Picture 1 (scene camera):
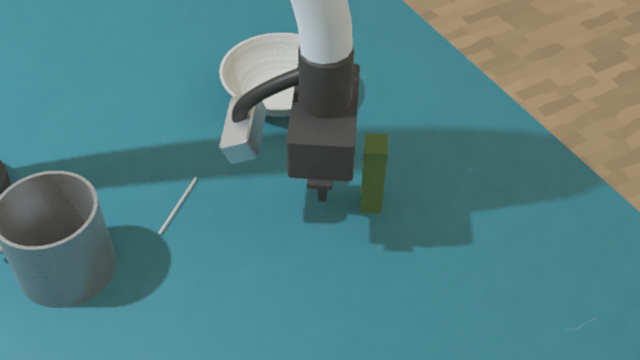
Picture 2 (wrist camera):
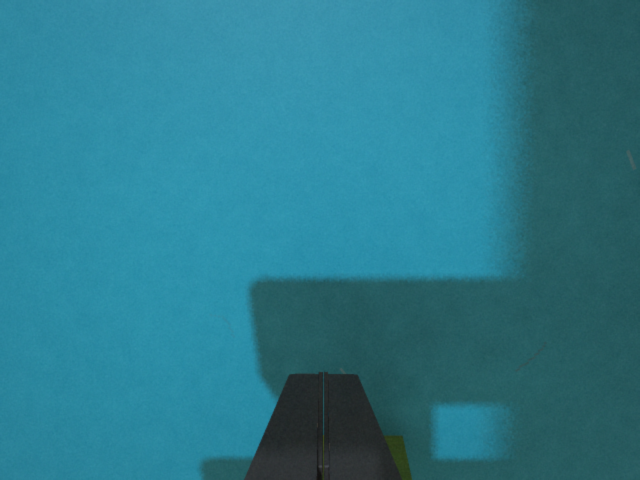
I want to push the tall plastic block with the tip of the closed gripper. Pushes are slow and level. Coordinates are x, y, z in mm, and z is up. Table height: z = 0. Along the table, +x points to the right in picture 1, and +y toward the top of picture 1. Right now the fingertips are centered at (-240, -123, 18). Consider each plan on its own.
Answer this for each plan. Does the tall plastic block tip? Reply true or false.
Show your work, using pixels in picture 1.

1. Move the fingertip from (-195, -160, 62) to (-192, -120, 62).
Center of mass: (373, 174)
Path: (373, 194) to (374, 163)
The push is 62 mm up, and the edge of the base is 13 mm past the center of mass.
Tipping takes table friction over about 0.2, and most tables have more.
Answer: true

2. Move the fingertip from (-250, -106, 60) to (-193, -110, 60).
Center of mass: (373, 174)
Path: (313, 154) to (373, 157)
The push is 60 mm up, and the edge of the base is 11 mm past the center of mass.
Tipping takes table friction over about 0.2, and most tables have more.
Answer: true
